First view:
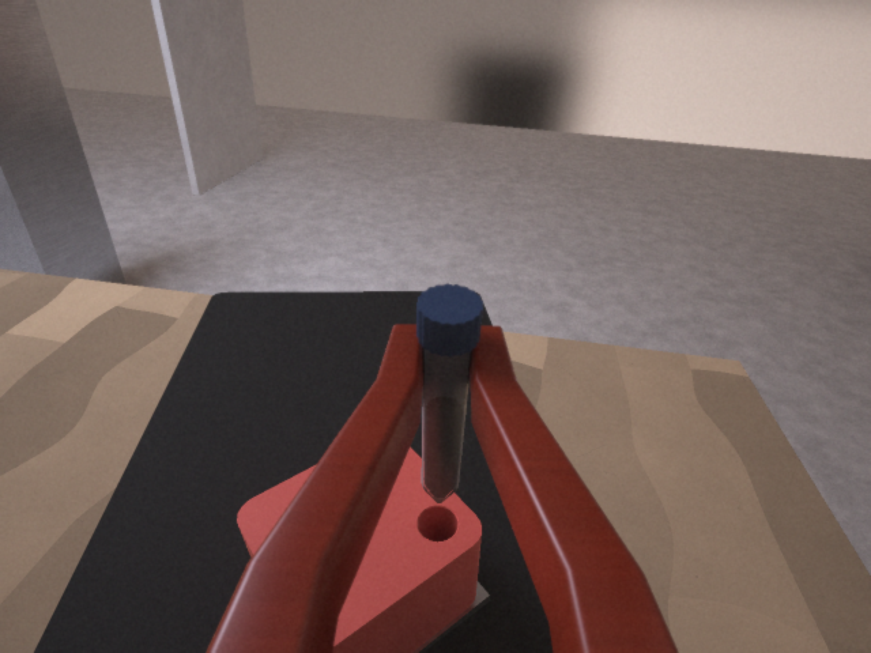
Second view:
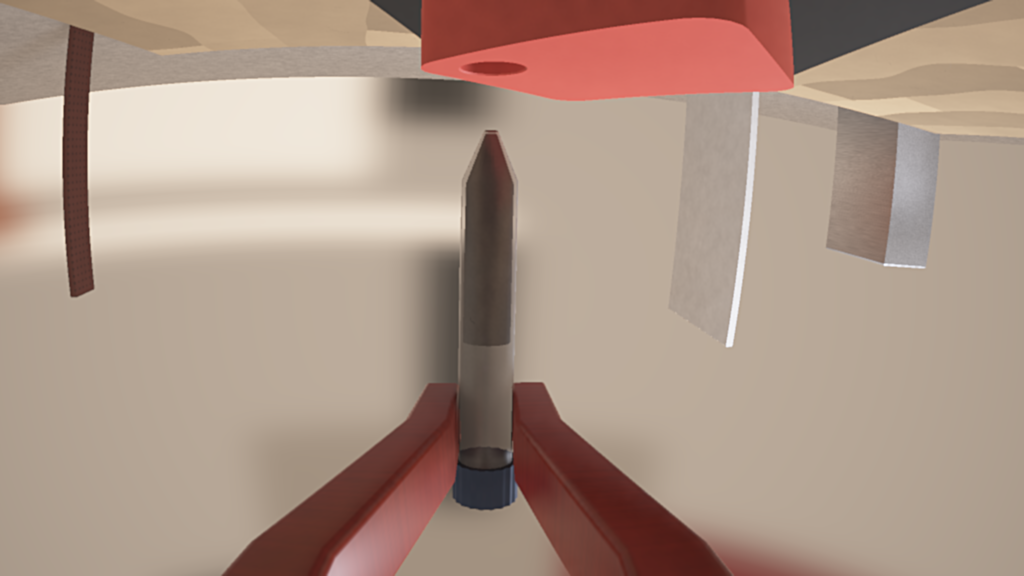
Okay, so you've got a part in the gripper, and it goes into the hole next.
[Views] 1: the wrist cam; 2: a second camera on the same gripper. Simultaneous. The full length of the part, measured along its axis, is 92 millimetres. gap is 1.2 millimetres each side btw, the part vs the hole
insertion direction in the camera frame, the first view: [0.00, 0.80, 0.61]
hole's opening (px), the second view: [493, 69]
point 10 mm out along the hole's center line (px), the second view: [493, 108]
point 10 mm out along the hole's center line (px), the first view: [437, 507]
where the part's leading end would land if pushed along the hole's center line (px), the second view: [491, 68]
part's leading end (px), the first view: [439, 499]
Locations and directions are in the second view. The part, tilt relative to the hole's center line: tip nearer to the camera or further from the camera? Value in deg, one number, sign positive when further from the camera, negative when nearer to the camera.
5
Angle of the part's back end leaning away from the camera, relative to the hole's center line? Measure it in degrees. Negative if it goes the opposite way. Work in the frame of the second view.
-5
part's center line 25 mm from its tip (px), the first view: [441, 460]
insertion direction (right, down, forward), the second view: [0.00, -0.98, -0.18]
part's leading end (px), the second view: [491, 131]
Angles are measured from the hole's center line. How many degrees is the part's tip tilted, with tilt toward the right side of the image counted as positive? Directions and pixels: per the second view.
2°
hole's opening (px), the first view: [437, 523]
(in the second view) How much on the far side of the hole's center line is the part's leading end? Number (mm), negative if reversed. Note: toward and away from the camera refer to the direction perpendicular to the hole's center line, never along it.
-0.3
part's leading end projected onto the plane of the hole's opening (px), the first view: [439, 523]
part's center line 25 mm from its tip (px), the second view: [488, 234]
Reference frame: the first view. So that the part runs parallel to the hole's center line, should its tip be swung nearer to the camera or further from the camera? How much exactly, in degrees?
5° nearer
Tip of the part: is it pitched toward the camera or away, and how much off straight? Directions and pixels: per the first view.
Away, 5°
